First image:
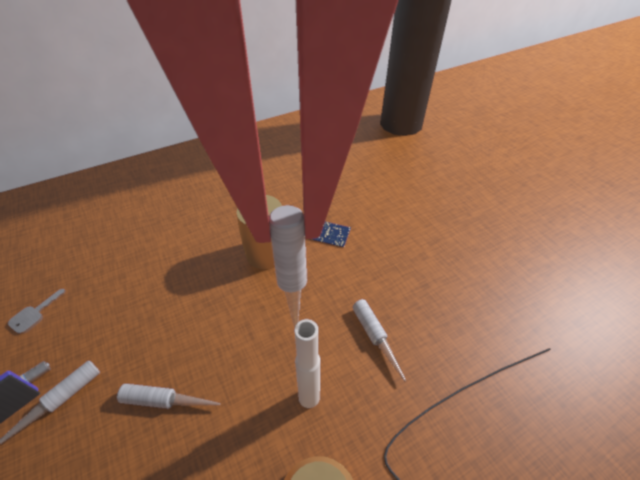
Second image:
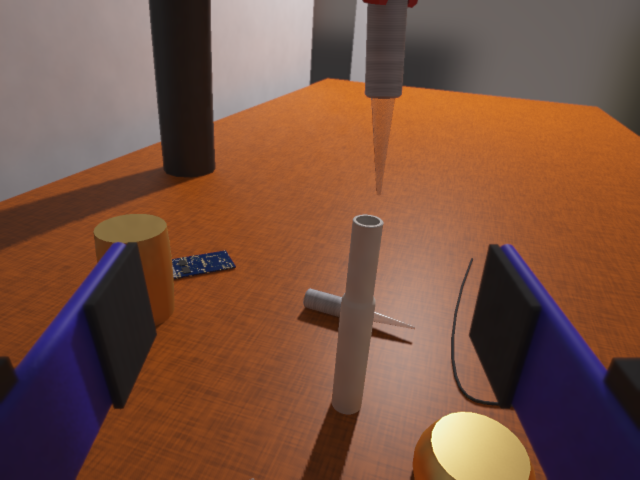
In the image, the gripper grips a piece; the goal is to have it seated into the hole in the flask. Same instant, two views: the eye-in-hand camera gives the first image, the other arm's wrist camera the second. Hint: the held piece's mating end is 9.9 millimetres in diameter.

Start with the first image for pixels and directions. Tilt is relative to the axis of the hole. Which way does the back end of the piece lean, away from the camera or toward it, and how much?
Away from the camera, 5 degrees.
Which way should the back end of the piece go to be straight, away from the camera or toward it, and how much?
Toward the camera, 5 degrees.
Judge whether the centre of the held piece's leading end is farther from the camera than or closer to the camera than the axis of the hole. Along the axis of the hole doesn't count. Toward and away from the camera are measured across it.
Closer
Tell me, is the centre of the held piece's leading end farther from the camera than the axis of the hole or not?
No
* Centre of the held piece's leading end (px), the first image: (296, 328)
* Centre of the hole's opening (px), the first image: (306, 329)
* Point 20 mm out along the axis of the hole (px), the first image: (305, 313)
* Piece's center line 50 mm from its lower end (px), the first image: (291, 272)
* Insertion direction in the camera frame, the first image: [-0.01, 0.66, 0.75]
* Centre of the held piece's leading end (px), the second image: (378, 194)
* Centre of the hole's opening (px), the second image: (368, 220)
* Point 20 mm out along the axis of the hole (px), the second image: (372, 181)
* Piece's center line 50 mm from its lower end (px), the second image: (384, 77)
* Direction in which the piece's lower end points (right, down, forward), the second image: [0.01, 0.92, 0.40]
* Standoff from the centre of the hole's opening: 17.5 mm
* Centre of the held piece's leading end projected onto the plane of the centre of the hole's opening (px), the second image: (374, 229)
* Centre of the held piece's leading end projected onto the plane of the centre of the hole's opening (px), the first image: (297, 341)
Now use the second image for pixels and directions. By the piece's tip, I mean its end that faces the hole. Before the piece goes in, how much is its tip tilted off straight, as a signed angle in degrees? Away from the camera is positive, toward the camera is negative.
-3°
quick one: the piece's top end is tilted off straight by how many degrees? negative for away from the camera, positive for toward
-3°
